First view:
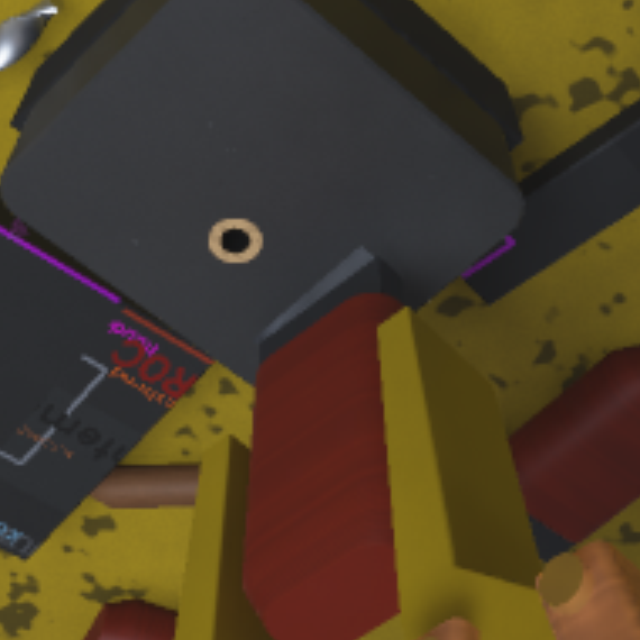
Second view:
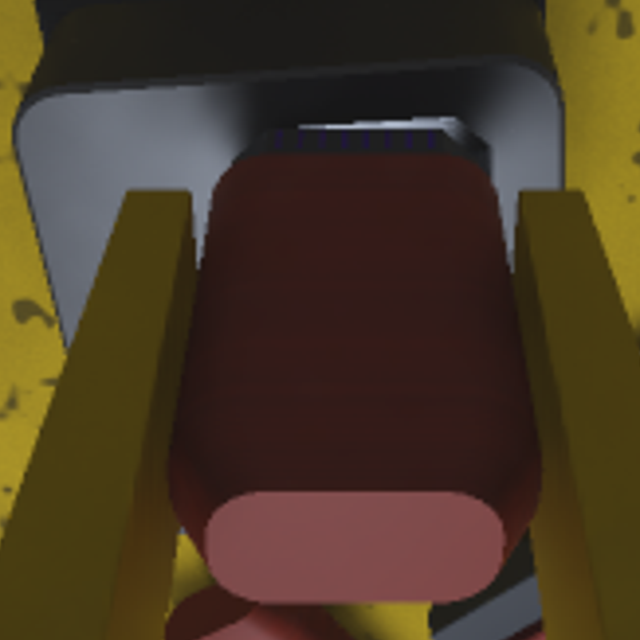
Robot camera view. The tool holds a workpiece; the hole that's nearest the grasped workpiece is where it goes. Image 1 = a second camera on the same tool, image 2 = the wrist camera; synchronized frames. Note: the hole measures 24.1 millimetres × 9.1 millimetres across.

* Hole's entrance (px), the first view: [326, 310]
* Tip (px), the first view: [337, 316]
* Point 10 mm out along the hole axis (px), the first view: [327, 355]
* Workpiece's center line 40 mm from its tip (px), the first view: [344, 533]
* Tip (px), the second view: [354, 167]
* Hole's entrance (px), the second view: [370, 163]
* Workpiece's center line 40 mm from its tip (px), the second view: [354, 450]
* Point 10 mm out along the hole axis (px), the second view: [371, 218]
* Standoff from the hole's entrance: 1.9 mm
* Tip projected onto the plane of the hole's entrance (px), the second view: [354, 156]
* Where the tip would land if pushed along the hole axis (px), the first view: [337, 308]
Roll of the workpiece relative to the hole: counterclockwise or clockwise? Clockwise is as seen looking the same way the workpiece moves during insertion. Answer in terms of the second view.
Clockwise
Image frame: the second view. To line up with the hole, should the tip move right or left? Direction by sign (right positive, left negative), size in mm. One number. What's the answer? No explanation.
1.5
